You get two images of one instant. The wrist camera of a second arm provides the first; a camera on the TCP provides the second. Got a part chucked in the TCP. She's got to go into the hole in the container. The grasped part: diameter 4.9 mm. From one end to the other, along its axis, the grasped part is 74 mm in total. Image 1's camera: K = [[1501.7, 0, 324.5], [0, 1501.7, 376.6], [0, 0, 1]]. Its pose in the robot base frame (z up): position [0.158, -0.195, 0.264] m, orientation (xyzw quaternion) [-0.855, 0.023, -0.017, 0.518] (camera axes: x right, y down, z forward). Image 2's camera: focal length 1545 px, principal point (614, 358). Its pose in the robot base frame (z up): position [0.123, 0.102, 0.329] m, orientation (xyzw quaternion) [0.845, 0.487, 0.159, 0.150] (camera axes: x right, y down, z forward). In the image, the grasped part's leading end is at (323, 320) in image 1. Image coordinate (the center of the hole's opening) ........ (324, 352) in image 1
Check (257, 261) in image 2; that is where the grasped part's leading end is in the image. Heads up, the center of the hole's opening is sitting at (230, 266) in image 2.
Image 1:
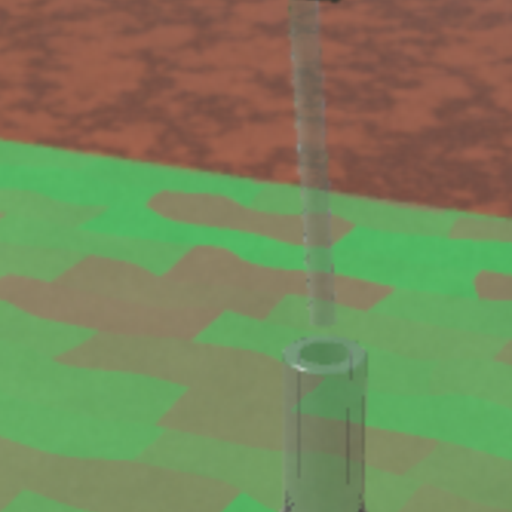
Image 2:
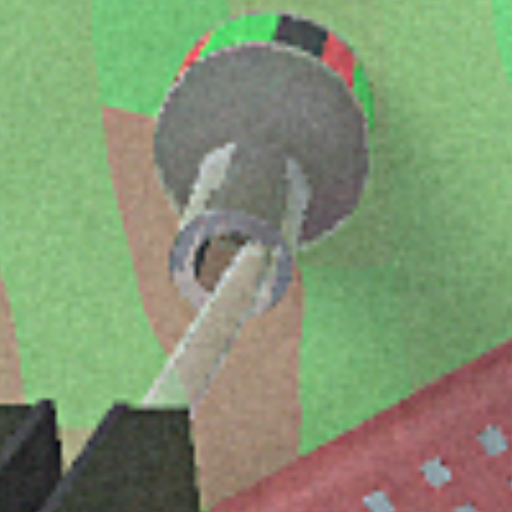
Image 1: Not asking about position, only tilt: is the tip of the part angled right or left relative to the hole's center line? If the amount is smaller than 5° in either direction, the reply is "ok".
ok

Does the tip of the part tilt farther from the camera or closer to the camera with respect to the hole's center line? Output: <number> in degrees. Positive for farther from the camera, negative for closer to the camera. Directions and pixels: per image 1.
+6

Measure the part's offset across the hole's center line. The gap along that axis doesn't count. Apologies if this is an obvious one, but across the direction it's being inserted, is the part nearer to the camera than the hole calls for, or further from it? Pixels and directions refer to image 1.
further
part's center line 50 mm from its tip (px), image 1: (306, 59)
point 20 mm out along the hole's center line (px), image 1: (325, 250)
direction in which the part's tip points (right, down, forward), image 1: [0.05, 0.83, 0.55]
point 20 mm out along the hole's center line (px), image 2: (213, 328)
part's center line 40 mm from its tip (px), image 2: (172, 401)
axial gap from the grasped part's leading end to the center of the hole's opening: 4 mm
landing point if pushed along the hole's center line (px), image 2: (260, 248)
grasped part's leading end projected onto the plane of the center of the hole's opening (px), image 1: (322, 341)

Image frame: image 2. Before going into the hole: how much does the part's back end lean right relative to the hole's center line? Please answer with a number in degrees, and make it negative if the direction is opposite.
-7
